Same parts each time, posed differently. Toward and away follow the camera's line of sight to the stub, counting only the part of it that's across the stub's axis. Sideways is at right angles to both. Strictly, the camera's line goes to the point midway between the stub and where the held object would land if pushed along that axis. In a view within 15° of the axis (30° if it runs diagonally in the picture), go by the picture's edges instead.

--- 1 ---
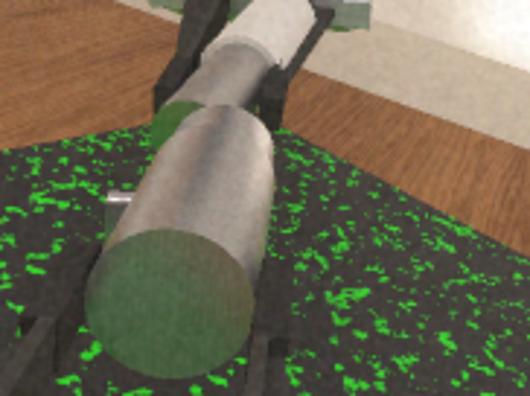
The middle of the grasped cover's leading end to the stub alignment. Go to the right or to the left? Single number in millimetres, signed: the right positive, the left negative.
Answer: -10.8
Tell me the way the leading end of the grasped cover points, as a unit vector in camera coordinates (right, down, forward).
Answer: [-0.02, -0.25, 0.97]

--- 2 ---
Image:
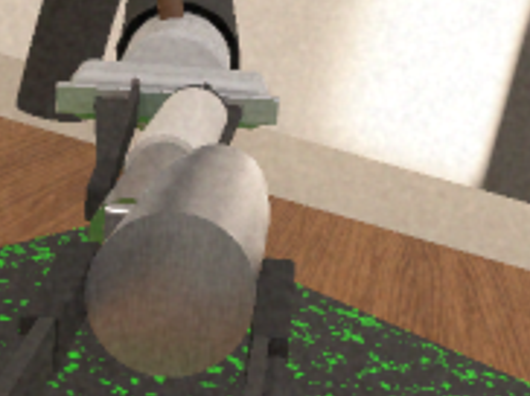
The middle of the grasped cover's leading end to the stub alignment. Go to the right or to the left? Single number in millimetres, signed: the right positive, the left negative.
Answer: -18.5
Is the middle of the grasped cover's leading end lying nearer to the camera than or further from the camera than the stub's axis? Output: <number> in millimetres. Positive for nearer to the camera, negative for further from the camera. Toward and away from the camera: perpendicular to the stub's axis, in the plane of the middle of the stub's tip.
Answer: 25.4
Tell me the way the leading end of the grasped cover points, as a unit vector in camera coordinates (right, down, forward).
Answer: [-0.05, -0.06, 1.00]

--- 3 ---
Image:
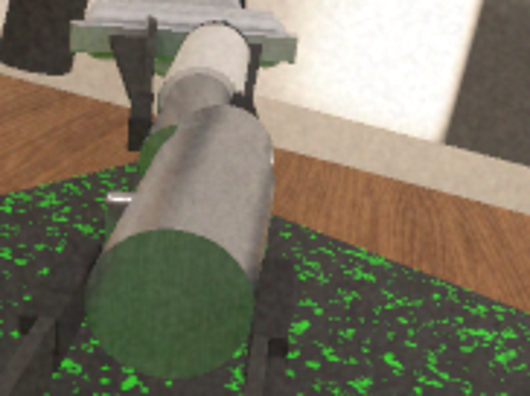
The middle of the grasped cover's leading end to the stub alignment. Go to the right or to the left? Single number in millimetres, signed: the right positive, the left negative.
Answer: -11.4
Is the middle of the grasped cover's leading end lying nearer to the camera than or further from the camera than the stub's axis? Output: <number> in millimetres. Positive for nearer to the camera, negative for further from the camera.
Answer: 7.4
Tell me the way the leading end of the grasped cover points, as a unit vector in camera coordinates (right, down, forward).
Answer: [-0.02, -0.25, 0.97]

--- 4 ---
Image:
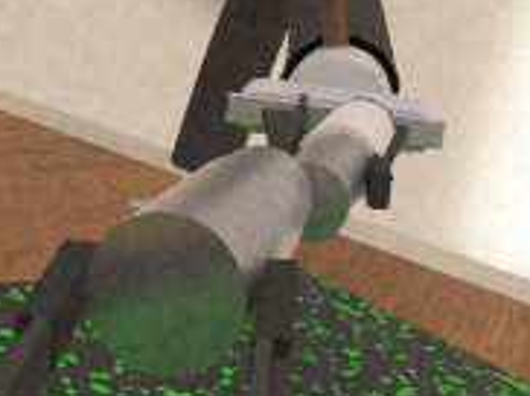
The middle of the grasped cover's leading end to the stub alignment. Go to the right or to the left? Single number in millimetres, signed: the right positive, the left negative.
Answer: 13.7
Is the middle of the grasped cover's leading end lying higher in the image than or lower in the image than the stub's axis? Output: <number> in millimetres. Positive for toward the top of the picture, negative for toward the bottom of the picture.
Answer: 2.3
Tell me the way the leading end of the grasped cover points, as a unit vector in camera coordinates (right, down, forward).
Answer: [0.14, -0.06, 0.99]

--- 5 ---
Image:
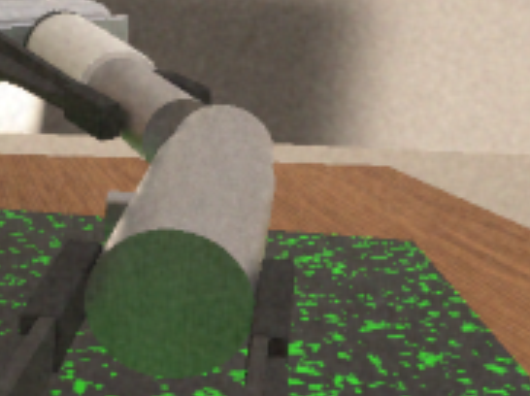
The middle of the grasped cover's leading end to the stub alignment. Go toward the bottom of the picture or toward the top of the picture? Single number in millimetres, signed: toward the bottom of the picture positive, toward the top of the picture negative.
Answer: 3.7
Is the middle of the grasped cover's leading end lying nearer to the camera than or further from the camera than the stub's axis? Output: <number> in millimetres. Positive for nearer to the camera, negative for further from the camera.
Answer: -4.1
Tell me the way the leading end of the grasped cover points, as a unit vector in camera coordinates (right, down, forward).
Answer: [-0.02, -0.25, 0.97]

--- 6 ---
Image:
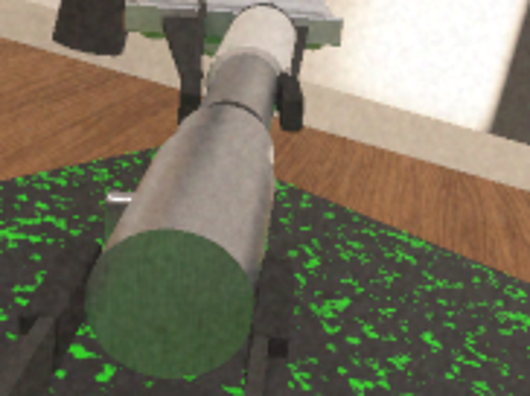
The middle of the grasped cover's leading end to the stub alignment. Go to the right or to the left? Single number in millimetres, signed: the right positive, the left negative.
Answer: 0.0
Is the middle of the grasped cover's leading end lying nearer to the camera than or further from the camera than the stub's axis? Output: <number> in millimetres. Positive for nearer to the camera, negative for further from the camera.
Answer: 0.0
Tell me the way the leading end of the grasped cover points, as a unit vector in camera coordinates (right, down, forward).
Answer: [-0.02, -0.25, 0.97]
